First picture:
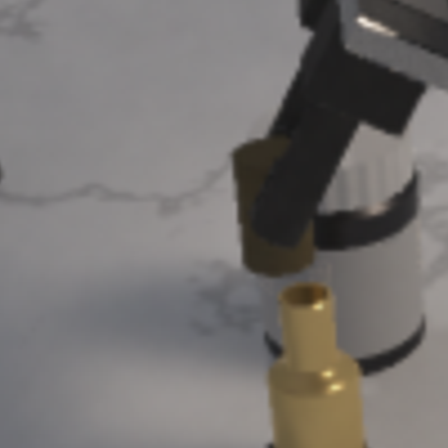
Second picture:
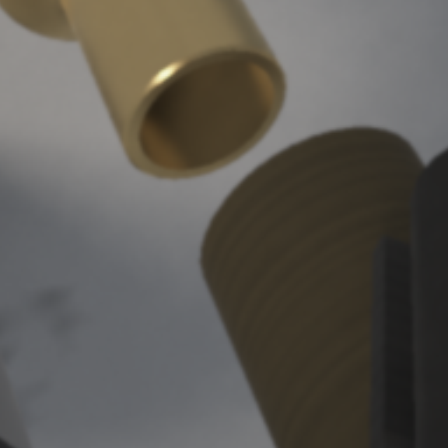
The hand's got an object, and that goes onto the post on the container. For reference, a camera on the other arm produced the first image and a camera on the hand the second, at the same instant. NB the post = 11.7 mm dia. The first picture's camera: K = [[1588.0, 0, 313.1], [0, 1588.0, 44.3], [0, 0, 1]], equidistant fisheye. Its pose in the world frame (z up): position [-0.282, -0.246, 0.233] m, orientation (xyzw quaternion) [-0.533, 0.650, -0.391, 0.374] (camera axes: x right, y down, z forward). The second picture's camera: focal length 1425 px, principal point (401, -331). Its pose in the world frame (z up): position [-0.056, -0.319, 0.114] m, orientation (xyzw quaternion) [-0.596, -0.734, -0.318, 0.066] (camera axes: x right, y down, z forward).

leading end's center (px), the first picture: (279, 260)
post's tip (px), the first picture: (305, 294)
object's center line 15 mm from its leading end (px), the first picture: (273, 197)
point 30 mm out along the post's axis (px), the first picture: (292, 168)
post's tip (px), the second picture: (207, 115)
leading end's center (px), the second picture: (312, 214)
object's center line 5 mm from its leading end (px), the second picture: (344, 275)
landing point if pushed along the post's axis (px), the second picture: (264, 124)
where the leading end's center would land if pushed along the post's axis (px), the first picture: (282, 294)

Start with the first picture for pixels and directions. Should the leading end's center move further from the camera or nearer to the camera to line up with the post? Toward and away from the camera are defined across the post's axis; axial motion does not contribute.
nearer

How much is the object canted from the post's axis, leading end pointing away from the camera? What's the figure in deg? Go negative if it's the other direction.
-0.8

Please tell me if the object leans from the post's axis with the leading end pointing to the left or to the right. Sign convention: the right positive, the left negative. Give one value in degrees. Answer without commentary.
-0.3

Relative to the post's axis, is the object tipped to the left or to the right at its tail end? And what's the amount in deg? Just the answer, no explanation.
0.3° right
